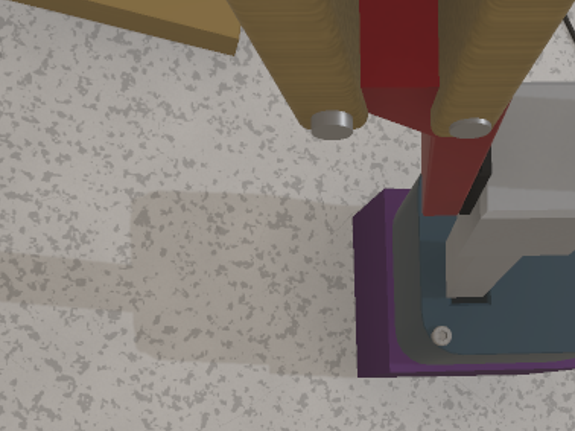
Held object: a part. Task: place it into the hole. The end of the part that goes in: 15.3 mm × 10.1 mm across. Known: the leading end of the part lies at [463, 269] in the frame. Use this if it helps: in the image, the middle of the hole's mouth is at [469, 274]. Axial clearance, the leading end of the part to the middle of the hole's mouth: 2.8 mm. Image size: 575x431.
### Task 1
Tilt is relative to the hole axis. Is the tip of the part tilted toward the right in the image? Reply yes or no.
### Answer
yes

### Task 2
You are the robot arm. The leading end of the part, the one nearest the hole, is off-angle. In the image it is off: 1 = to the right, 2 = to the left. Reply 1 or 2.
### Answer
1

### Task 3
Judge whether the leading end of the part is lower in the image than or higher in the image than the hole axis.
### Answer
Higher

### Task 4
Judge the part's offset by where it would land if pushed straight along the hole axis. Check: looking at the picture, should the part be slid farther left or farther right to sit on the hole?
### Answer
Farther right

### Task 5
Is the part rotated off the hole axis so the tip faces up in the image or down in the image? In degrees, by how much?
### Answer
1 degree down

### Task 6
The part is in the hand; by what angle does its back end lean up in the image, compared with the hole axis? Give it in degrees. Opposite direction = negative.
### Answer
+1

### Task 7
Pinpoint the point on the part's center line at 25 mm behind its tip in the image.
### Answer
[477, 249]

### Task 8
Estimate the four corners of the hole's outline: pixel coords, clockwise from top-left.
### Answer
[449, 246], [486, 246], [488, 302], [451, 303]

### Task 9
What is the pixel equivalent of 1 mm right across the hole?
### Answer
3.4

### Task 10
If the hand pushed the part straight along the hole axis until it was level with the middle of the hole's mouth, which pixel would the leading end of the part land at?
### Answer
[461, 271]
